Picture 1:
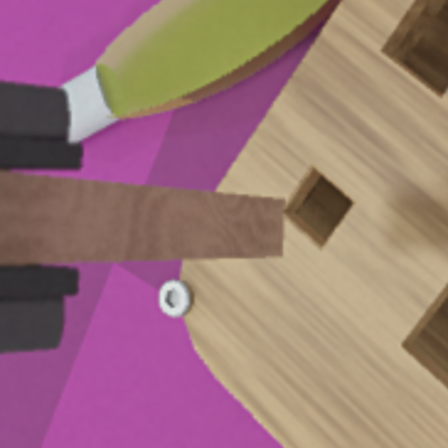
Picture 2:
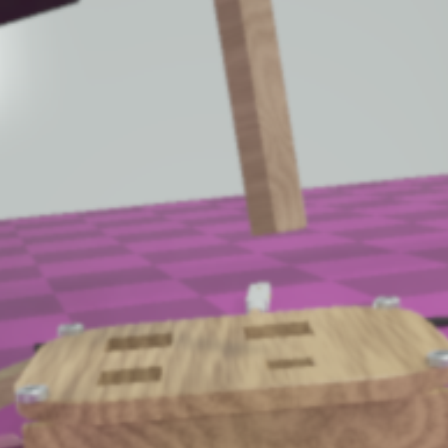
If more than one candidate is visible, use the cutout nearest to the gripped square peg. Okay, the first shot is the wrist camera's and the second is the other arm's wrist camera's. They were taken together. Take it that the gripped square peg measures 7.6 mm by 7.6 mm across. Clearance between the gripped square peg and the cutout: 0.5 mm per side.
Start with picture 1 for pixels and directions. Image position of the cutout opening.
(316, 207)

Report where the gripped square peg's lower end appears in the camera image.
(257, 227)

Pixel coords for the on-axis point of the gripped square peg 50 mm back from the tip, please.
(43, 219)

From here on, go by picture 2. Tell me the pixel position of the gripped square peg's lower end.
(279, 232)

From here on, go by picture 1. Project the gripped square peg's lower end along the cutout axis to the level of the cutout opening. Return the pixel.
(339, 228)

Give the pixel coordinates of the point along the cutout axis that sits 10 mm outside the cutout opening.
(284, 205)

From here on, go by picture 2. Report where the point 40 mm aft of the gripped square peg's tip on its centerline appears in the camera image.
(245, 19)

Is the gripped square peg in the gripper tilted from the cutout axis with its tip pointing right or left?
Right

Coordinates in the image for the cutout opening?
(289, 362)

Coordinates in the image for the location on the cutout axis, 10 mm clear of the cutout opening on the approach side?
(286, 310)

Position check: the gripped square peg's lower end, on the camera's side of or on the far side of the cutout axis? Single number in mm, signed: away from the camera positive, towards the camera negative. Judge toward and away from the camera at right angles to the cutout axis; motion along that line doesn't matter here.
4.9

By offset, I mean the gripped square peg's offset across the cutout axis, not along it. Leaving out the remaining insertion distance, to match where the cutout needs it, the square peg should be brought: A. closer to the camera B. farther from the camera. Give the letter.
A

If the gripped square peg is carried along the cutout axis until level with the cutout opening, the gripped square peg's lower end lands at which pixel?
(288, 356)

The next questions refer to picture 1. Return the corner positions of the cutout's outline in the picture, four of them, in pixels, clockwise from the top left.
(312, 167), (353, 202), (321, 247), (281, 212)

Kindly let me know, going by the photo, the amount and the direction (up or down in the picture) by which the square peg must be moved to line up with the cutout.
Up, 3.0 mm

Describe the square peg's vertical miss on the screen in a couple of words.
Too far down
